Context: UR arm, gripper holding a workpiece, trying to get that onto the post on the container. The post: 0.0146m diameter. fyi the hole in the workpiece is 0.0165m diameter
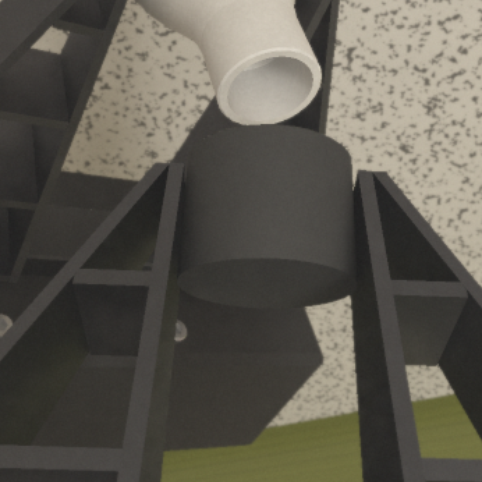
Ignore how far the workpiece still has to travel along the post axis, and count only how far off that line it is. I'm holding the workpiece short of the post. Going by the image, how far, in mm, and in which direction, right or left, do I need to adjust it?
3 mm, right

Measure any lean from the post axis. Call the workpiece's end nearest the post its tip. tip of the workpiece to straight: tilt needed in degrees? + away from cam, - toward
+9°

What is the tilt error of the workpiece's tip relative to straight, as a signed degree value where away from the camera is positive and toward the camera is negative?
-9°

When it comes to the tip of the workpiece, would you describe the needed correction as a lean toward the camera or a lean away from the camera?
Away

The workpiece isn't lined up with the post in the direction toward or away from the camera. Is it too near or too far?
Too near

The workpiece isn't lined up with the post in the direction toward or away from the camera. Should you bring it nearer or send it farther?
Farther

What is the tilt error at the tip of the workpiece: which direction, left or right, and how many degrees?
Right, 19°
